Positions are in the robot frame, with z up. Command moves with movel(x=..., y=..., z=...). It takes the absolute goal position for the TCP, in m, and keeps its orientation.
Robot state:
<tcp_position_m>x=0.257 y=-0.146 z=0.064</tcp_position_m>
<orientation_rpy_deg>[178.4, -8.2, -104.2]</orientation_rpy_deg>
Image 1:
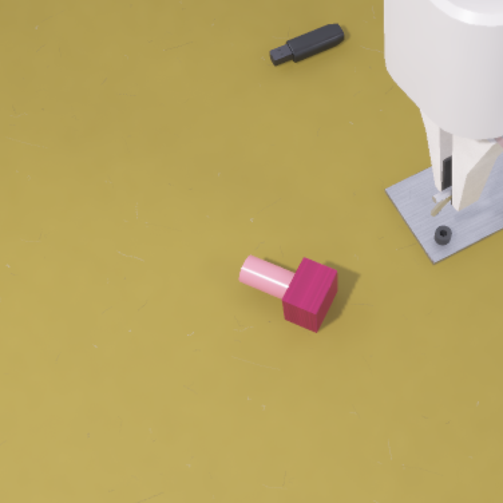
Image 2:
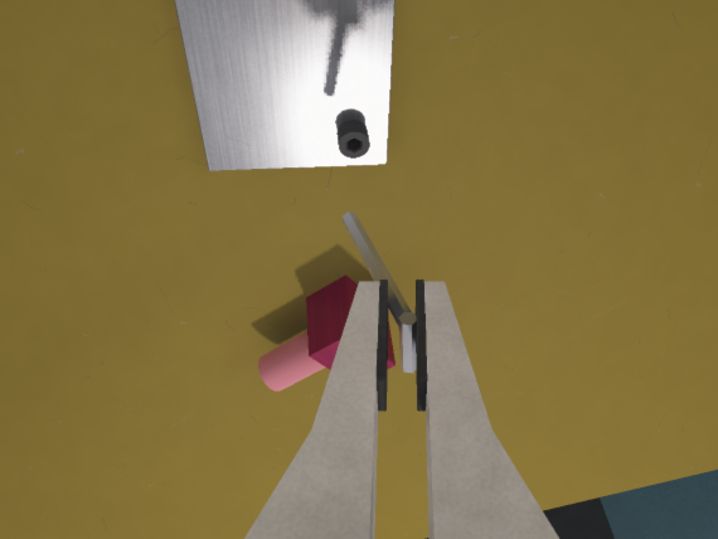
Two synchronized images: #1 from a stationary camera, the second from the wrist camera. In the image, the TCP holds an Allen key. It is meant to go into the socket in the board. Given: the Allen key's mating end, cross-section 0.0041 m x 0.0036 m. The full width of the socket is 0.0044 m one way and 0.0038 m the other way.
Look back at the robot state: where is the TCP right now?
x=0.257 y=-0.146 z=0.064
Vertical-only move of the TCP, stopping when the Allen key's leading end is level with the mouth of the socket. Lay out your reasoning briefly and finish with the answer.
Now at x=0.257 y=-0.146 z=0.064
Move by x=0.000 y=0.000 z=-0.022
x: 0.257 + 0.000 = 0.257
y: -0.146 + 0.000 = -0.146
z: 0.064 - 0.022 = 0.042
=> movel(x=0.257, y=-0.146, z=0.042)
